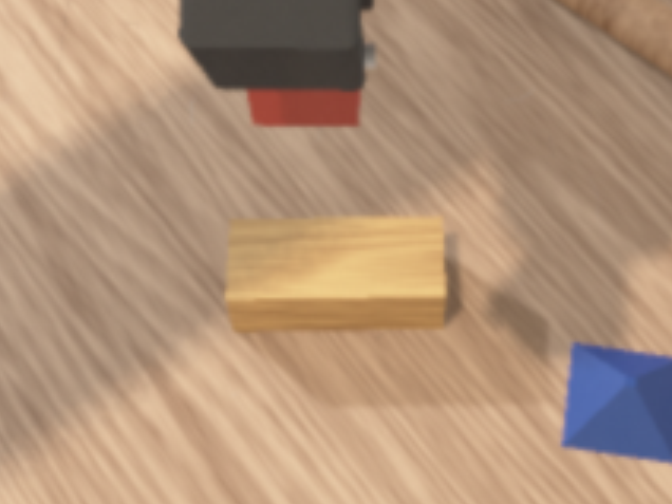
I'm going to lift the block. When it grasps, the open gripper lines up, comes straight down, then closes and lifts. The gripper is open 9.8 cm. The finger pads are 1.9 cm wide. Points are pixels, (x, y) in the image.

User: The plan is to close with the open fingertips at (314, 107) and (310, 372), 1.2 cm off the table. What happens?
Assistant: It's held firmly, and lifts cleanly.
